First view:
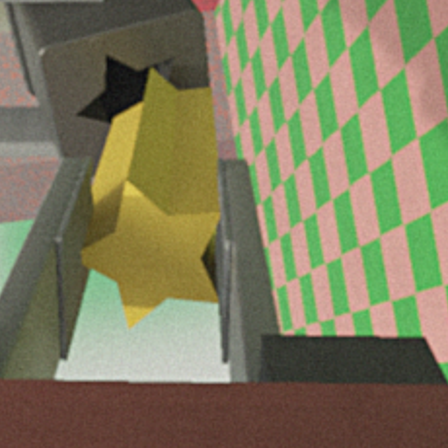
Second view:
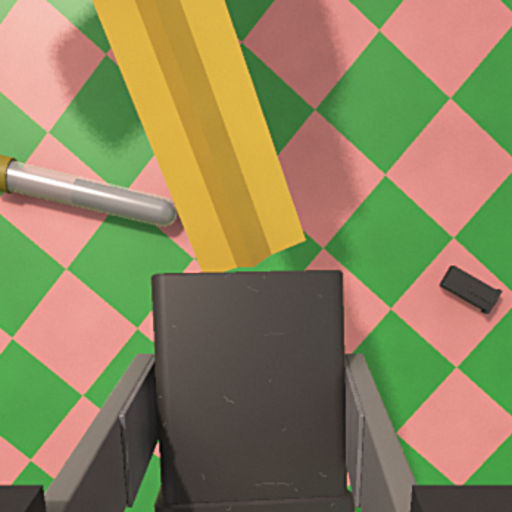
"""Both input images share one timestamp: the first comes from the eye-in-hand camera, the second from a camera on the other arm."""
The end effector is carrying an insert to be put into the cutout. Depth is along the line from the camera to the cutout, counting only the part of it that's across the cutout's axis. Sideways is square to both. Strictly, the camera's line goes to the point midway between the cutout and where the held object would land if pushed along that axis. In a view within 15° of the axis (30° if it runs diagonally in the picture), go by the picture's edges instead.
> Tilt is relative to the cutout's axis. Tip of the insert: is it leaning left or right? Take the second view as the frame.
Right.
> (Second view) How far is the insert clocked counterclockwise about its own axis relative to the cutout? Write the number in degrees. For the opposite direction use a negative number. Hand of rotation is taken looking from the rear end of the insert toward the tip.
-9
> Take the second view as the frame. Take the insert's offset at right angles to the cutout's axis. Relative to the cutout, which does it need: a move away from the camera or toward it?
toward
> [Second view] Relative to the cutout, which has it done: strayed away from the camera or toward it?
away
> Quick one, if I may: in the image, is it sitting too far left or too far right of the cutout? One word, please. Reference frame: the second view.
right
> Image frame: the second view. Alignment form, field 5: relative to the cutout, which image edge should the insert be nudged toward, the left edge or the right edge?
Left edge
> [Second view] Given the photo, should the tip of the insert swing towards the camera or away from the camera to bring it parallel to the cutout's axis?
towards
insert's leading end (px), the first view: (167, 118)
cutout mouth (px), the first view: (132, 100)
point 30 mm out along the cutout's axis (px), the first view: (169, 170)
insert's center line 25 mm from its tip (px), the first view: (165, 146)
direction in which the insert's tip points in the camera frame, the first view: [0.04, -0.40, 0.92]
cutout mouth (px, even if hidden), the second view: (243, 282)
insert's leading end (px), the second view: (255, 256)
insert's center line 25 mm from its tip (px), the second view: (212, 141)
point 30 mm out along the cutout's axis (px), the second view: (237, 135)
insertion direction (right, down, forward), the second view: [0.03, 0.99, 0.11]
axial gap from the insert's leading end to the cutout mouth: 6.2 mm
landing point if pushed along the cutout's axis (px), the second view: (256, 284)
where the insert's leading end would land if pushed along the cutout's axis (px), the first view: (160, 105)
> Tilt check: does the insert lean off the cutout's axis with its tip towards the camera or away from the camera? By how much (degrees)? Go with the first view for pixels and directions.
24 deg away
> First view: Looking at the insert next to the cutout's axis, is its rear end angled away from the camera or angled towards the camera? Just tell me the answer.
towards
